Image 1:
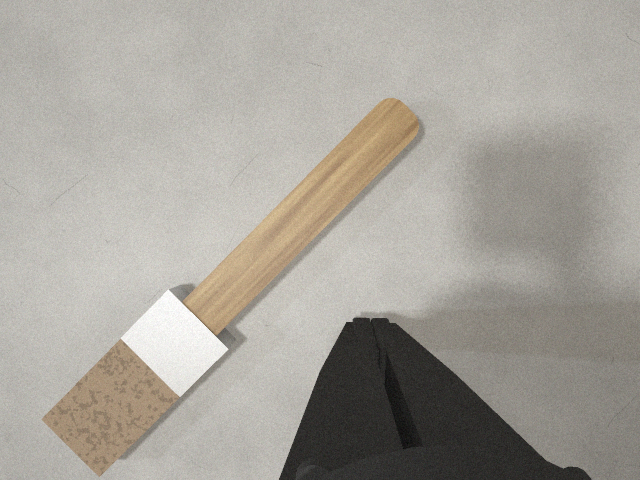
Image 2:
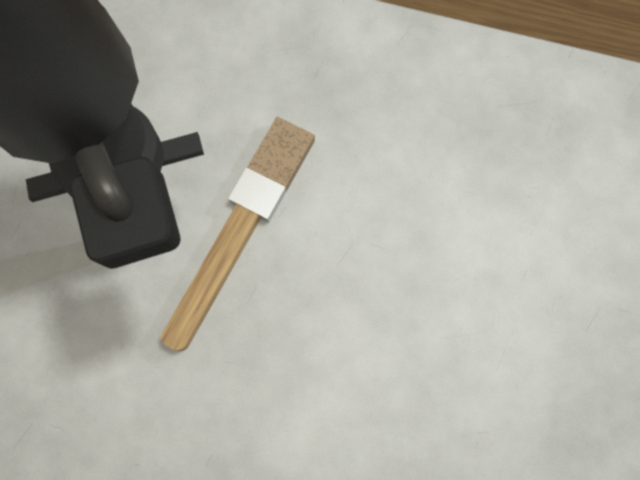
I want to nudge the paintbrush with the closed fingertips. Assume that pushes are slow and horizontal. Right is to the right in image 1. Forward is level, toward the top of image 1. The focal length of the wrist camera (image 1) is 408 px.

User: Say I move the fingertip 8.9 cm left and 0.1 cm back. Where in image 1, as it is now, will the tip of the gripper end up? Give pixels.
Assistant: [138, 336]

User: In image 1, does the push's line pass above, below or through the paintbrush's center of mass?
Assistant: Below it

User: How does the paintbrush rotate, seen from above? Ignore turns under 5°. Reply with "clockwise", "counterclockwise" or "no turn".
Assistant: clockwise
